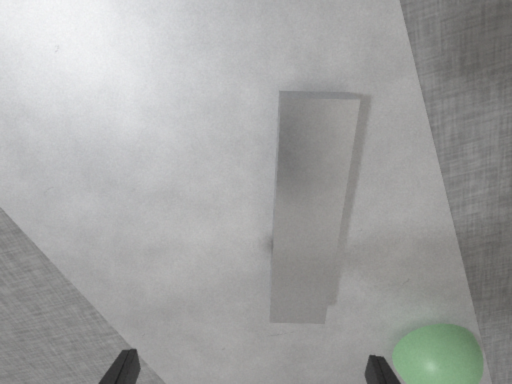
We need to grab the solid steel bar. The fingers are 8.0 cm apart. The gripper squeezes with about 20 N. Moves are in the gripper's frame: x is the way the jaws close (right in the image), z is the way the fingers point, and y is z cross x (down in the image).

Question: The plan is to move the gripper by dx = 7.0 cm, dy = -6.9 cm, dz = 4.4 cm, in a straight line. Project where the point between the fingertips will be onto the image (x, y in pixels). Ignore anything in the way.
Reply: (445, 139)

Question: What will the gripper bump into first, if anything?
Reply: Nothing

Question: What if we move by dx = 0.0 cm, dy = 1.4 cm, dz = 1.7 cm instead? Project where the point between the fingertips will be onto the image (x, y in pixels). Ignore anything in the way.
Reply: (253, 344)

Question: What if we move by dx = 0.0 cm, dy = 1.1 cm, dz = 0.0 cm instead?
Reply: (252, 381)

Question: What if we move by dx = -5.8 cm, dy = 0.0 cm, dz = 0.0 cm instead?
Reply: (89, 356)

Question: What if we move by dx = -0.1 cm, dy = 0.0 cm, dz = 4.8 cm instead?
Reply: (253, 270)

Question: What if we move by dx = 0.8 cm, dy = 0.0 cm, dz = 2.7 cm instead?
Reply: (272, 304)

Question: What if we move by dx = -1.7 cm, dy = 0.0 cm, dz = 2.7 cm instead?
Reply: (214, 302)

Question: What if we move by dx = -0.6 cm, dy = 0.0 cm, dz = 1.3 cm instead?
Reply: (237, 329)
